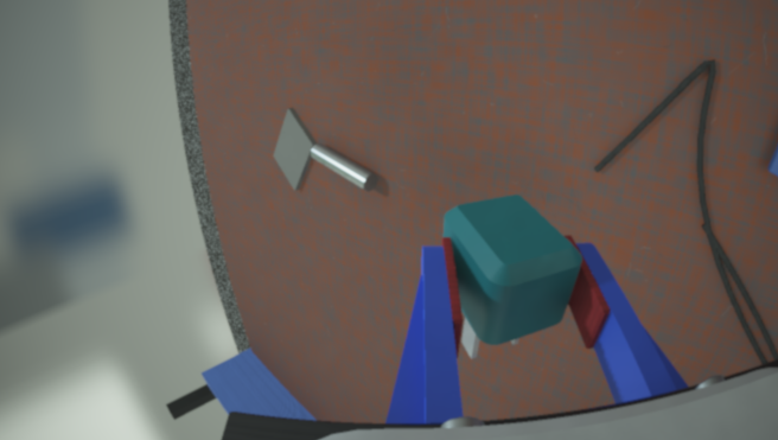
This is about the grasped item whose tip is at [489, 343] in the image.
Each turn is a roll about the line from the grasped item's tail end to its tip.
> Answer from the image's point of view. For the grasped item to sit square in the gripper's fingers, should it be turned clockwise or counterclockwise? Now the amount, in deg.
Clockwise, 18 deg
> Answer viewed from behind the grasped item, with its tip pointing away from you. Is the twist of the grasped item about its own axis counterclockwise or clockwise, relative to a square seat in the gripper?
Counterclockwise
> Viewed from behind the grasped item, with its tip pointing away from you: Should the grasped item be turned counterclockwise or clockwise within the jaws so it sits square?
Clockwise
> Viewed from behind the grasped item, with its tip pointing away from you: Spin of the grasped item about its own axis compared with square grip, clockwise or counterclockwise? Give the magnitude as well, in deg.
Counterclockwise, 18 deg
